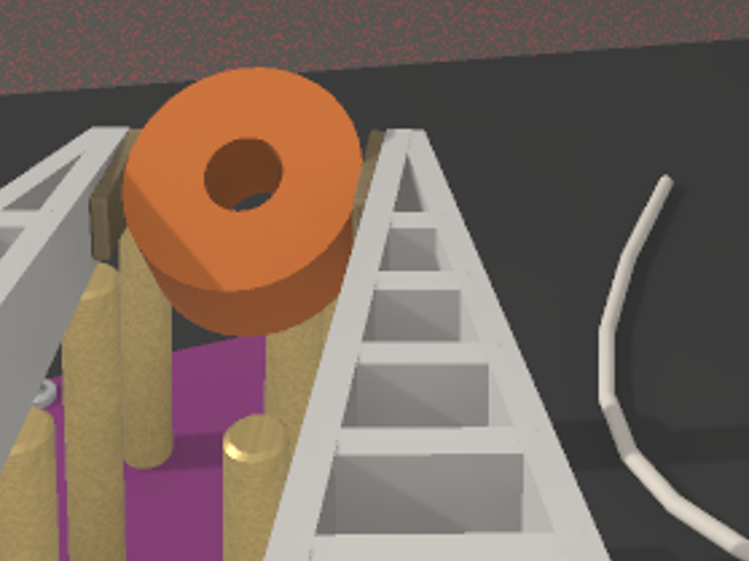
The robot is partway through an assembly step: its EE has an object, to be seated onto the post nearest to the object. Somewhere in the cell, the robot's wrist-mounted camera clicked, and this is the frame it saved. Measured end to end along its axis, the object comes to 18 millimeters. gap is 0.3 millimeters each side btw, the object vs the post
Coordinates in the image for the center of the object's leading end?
(261, 226)
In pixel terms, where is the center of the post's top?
(256, 433)
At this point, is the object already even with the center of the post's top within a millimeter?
No
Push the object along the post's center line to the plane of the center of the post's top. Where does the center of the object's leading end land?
(258, 415)
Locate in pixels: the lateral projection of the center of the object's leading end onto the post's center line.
(259, 243)
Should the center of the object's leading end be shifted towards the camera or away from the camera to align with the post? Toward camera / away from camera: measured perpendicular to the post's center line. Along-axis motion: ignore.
Towards
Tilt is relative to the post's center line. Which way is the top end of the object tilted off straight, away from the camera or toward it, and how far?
Toward the camera, 34 degrees
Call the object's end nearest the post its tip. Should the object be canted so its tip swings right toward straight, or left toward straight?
Left
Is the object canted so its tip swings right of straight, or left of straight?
Right
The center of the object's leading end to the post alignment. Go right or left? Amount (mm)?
Left, 0.3 mm
